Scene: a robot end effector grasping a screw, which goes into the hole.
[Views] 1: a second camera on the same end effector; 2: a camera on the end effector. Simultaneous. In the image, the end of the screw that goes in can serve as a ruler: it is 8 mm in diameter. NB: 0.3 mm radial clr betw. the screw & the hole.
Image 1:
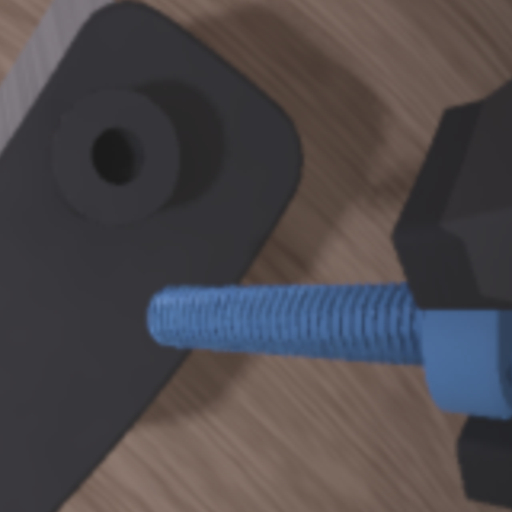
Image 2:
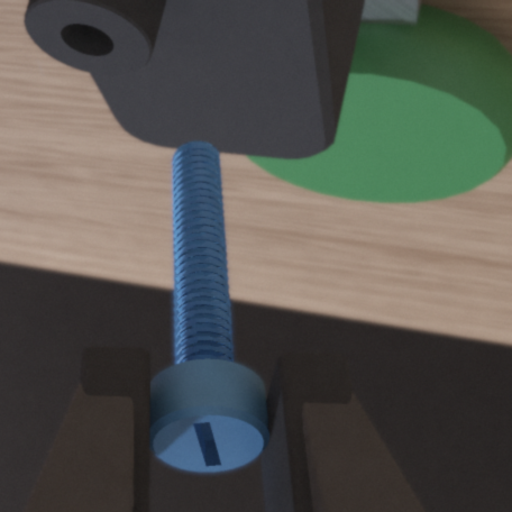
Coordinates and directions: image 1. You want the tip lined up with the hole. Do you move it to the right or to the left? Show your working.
Tip at (167, 315), hole at (118, 155)
Gap along the axis ≈ 11.3 mm
Pushed straight in, it lands at (150, 304)
Its miss has a component of 36.6 px to the right
Scale that way ≈ 6.15 px/mm
Offset = 36.6 / 6.15 = 6.0 mm
Answer: left
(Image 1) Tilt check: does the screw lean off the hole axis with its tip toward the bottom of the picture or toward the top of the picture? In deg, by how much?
down, 7°
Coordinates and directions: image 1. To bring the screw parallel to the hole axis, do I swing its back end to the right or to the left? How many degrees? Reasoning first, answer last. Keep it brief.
Tip at (167, 315)
50 mm back along its center line: (488, 325)
If it were straight, that would be at (303, 413)
The difference has a component of 207.1 px to the right
At about 8.98 px/mm, that's 207.1 / 8.98 = 23.1 mm
Its back end leans asin(23.1 / 50) = 28° that way, so its tip points to the left
Answer: left, 28°
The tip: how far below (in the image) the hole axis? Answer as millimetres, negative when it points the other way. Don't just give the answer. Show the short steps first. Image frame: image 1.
Tip at (167, 315), hole at (118, 155)
Gap along the axis ≈ 11.3 mm
Pushed straight in, it lands at (150, 304)
Its miss has a component of 148.6 px toward the bottom of the picture
Scale that way ≈ 6.79 px/mm
Offset = 148.6 / 6.79 = 21.9 mm
Answer: 21.9
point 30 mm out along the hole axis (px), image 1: (161, 139)
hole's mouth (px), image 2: (87, 40)
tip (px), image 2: (196, 158)
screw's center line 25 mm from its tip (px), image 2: (200, 272)
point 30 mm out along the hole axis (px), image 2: (36, 215)
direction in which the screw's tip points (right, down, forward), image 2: [0.05, -0.79, 0.62]
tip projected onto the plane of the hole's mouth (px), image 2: (211, 96)
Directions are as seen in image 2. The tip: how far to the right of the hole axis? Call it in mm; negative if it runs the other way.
21.7
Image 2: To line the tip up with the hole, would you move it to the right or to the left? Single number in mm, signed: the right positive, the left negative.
-21.7
